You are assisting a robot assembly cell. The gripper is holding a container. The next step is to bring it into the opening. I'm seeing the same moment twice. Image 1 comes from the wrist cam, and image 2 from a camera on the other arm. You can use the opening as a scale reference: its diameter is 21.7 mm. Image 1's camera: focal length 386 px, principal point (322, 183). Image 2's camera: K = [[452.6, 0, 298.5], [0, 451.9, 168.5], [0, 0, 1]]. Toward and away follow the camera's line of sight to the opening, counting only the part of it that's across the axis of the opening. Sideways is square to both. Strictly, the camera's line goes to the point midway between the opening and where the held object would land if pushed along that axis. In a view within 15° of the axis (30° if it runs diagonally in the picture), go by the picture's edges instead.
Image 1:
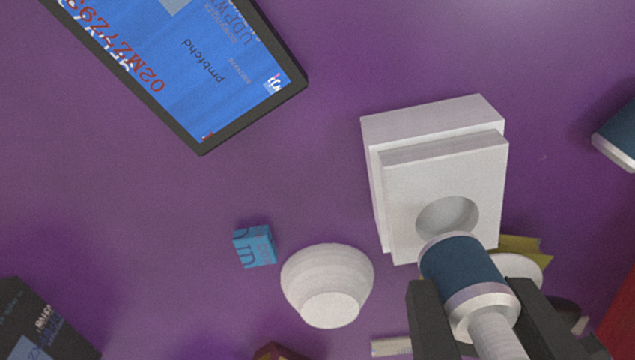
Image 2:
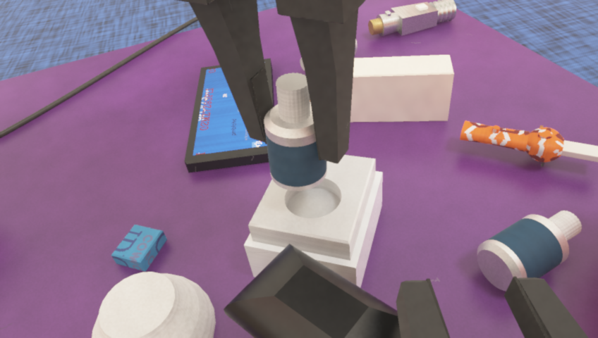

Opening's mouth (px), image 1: (447, 221)
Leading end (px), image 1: (446, 250)
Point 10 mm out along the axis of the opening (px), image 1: (457, 242)
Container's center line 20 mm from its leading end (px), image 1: (474, 302)
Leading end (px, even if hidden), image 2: (298, 174)
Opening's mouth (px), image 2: (312, 196)
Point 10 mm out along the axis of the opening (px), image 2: (310, 177)
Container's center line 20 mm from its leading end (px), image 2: (295, 131)
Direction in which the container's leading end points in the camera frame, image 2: [0.05, 0.74, 0.68]
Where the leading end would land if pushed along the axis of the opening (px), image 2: (302, 197)
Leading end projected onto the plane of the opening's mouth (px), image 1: (435, 225)

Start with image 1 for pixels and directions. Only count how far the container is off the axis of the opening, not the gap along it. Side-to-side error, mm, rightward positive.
-4 mm

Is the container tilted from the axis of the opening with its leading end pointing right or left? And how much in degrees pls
3° left
